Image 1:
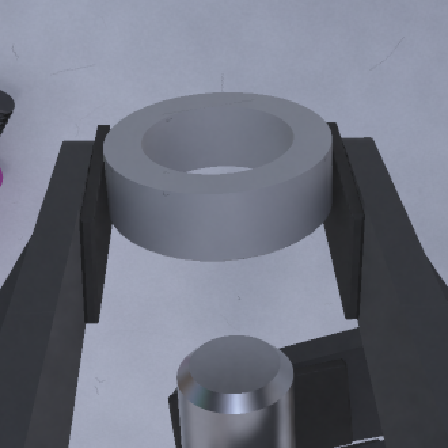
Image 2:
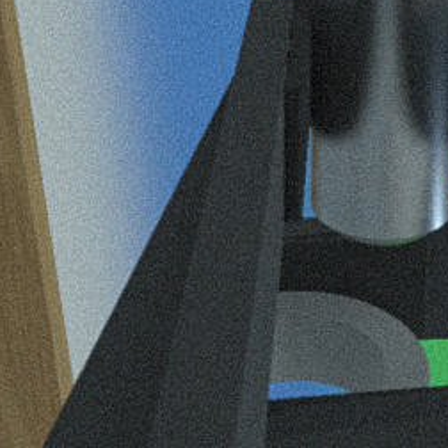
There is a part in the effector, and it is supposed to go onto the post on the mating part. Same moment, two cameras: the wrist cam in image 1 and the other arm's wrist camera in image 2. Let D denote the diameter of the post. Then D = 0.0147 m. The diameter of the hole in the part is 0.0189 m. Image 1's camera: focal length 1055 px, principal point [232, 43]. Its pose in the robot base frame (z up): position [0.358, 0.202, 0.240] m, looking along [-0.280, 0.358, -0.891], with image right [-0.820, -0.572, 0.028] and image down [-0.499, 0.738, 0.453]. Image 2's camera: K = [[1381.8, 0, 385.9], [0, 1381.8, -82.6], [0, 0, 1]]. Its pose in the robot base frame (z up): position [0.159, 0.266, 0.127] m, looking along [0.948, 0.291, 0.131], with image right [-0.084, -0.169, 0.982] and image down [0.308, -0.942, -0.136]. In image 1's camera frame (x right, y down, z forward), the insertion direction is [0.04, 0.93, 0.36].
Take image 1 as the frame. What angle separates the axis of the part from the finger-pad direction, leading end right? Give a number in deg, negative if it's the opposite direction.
3
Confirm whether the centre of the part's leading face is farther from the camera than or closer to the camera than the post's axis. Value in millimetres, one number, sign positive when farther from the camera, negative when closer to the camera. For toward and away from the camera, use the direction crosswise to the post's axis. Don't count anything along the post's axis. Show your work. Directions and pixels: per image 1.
Image 1: leading end at [220, 201], post at [234, 363]
Image 2: leading end at [295, 367], post at [382, 213]
Let g be the gap along the axis, d the offset away from image 1's camera, and s the offset to the right in image 1
s ≈ -0.7 mm
In image 1 it looks 19.7 mm out along the axis: 0.79 g + 0.61 d = 19.7
In image 2 it looks -8.7 mm across the axis (right is positive): -0.99 d + 0.17 s = -8.7
Solving: g = 18.2 mm, d = 8.7 mm
Answer: 8.7
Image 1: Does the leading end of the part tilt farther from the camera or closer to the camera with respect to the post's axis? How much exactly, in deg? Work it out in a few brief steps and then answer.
Leading end at [220, 201]
10 mm back along its center line: [216, 129]
If it were straight, that would be at [216, 129]
The difference has a component of 0.0 px closer to the camera
At about 3.52 px/mm, that's 0.0 / 3.52 = 0.0 mm
Its back end leans asin(0.0 / 10) = 0° that way
Answer: 0°
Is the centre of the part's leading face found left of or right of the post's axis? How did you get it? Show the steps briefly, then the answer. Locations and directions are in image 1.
Leading end at [220, 201], post at [234, 363]
Gap along the axis ≈ 18.1 mm
Pushed straight on, it lands at [227, 321]
Its miss has a component of 5.4 px left
Scale that way ≈ 7.77 px/mm
Offset = 5.4 / 7.77 = 0.7 mm
Answer: left
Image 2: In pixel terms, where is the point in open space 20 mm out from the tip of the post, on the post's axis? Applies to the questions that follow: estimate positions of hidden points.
[379, 379]
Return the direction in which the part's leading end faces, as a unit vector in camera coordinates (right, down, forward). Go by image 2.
[0.02, -0.95, -0.32]
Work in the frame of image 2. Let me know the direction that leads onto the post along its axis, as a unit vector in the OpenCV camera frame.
[0.02, -0.95, -0.32]
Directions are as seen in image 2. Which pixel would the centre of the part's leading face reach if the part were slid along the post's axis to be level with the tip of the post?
[295, 216]
